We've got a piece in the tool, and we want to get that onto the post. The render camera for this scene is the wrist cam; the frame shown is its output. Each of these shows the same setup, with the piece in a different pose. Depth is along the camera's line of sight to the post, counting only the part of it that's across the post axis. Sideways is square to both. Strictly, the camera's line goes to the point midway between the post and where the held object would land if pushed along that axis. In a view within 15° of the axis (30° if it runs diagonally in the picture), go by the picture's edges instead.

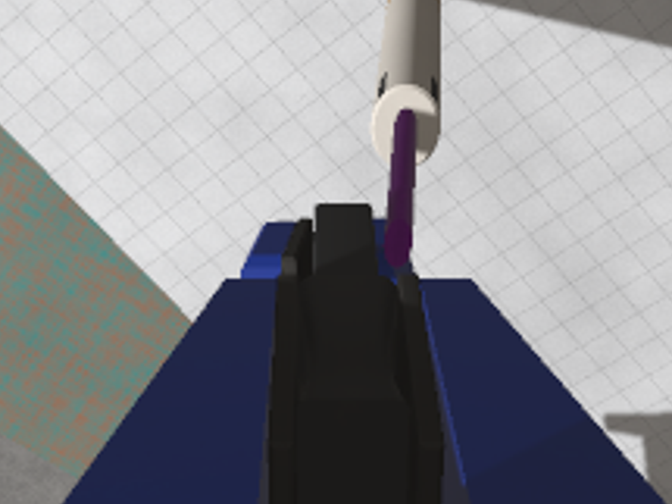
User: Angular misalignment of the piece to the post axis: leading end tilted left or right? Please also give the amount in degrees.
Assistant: Left, 6°
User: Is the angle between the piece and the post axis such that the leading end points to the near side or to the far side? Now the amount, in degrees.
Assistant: 0°
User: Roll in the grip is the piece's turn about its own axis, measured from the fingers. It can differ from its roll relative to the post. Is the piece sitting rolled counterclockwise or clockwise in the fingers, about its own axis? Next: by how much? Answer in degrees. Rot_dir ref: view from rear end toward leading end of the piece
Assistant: 0°

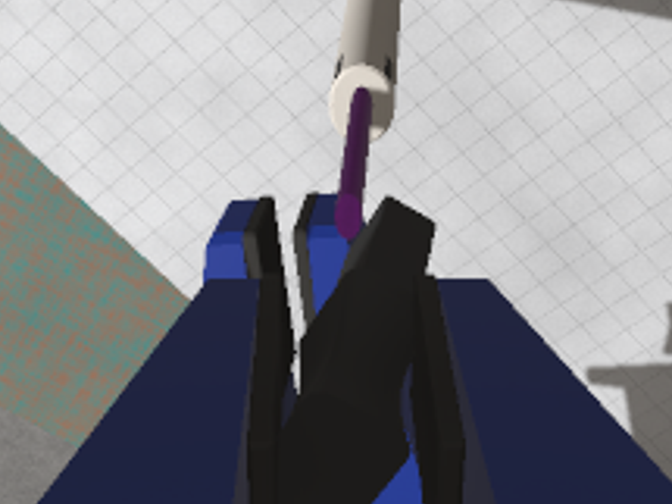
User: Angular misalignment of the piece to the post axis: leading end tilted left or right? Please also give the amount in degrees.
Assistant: Right, 6°
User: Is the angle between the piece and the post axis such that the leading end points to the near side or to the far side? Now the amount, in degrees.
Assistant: Near side, 1°
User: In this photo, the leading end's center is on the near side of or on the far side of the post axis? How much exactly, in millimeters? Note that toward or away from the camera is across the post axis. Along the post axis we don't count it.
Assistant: Near side, 3.9 mm
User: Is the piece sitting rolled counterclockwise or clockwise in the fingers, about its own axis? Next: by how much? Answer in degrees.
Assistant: Clockwise, 28°

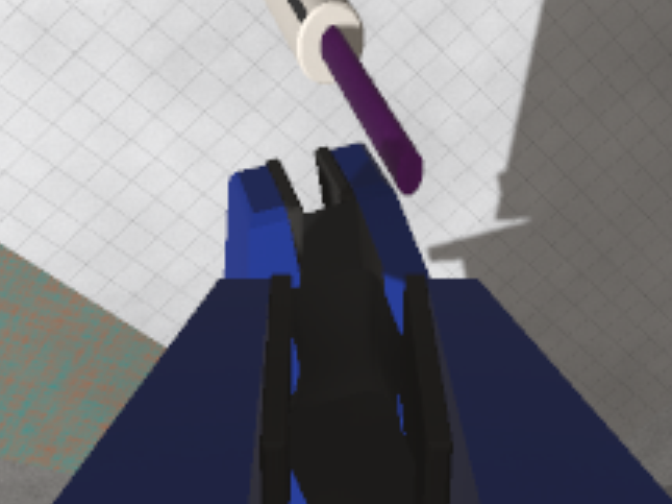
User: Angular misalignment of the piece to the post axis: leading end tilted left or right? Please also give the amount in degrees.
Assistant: Right, 11°
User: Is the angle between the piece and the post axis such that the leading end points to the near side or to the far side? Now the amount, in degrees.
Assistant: Far side, 13°
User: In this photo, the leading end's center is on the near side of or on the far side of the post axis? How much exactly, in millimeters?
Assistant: Far side, 1.5 mm
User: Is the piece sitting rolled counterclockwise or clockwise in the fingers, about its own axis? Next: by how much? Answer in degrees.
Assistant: Counterclockwise, 20°

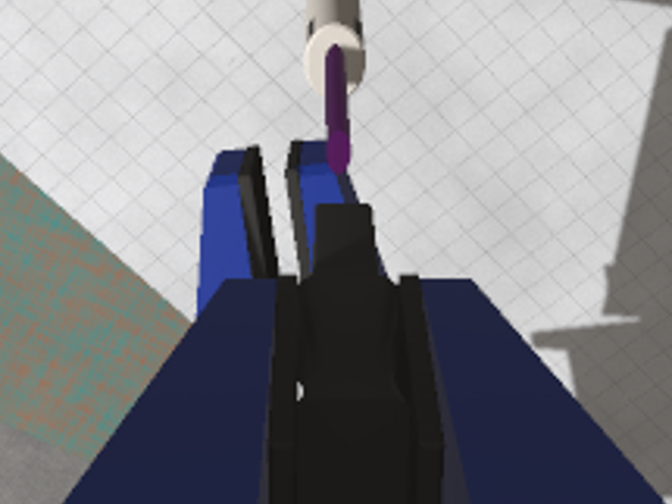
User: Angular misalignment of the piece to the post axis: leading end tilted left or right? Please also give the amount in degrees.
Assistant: 0°
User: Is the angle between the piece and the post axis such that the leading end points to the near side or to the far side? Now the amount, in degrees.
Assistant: 0°
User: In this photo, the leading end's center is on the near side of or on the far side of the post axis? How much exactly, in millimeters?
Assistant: 0.0 mm
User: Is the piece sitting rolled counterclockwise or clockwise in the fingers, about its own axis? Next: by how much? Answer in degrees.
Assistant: 0°

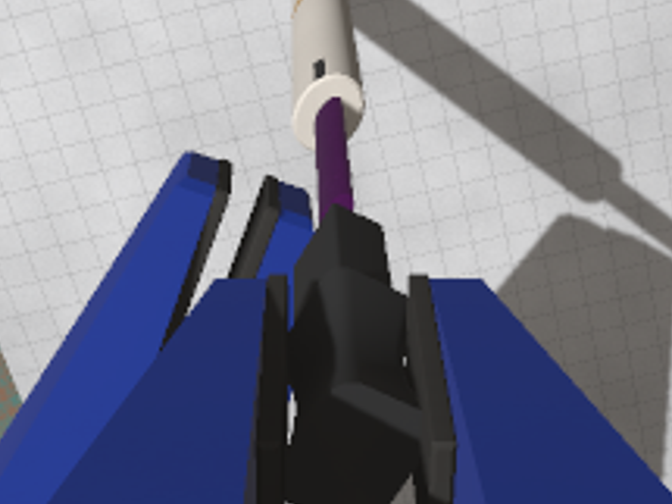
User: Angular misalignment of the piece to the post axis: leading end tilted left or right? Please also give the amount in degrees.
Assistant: 0°
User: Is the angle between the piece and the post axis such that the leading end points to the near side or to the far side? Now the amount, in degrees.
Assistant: 0°
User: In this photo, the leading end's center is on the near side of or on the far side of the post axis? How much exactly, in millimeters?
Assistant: Far side, 0.2 mm
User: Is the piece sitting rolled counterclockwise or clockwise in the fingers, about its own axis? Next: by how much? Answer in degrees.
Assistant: Clockwise, 29°
